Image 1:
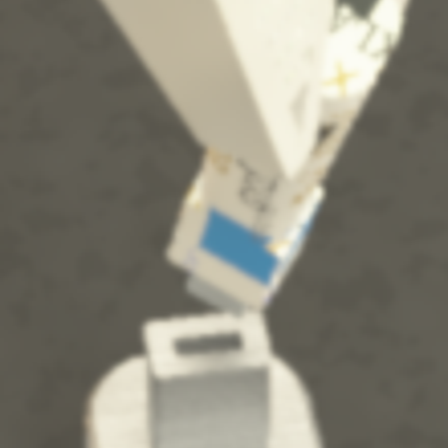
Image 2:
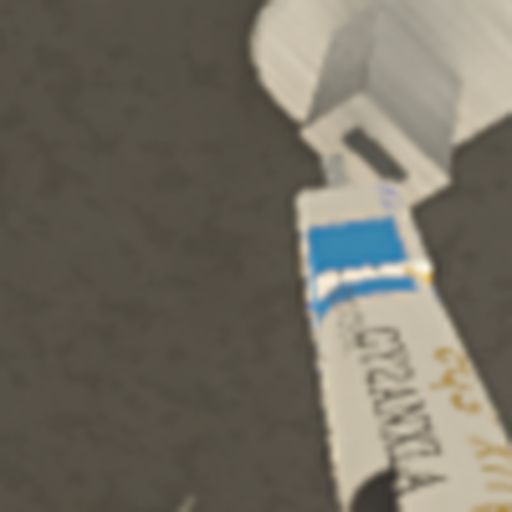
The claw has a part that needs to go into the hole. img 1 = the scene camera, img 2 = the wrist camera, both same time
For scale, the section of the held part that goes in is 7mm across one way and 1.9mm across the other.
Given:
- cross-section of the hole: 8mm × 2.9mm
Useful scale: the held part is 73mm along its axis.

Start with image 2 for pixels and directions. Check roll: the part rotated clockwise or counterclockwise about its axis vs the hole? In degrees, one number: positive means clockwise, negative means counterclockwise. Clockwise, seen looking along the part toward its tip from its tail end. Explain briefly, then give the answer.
Across its tip, its midline runs from (325, 188) to (344, 185)
Matched to the hole, that would run from (327, 193) to (342, 180)
So it's rolled about 37° clockwise
So: 37

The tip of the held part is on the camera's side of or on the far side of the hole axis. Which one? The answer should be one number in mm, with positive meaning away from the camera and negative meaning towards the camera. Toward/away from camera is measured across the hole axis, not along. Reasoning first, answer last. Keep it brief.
Image 2: tip at (335, 187), hole at (375, 157)
Image 1: tip at (216, 298), hole at (208, 343)
Let g be the gap along the axis, d the offset away from image 2's camera, and s the offset to the right in image 2
s ≈ -3.1 mm
In image 2 it looks 3.6 mm out along the axis: 0.63 g + 0.77 d + 0.01 s = 3.6
In image 1 it looks 0.9 mm across the axis (right is positive): -0.73 d - 0.68 s = 0.9
Solving: g = 3.7 mm, d = 1.7 mm
So: 1.7

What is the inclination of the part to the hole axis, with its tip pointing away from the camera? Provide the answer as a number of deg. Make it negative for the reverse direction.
21

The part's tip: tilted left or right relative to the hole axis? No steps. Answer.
Left

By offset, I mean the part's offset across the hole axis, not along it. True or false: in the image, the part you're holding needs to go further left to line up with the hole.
False

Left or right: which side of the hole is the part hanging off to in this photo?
left

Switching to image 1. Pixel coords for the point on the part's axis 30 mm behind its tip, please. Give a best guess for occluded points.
(253, 198)

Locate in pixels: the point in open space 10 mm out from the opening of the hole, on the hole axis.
(208, 282)

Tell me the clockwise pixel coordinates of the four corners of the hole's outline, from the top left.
(170, 338), (241, 330), (245, 349), (174, 357)

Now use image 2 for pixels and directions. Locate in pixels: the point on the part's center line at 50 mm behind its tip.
(419, 471)

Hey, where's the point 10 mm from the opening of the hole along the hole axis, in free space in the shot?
(360, 224)

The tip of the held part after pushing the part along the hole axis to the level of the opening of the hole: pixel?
(341, 162)

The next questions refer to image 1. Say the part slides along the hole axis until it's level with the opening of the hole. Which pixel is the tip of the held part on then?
(216, 321)
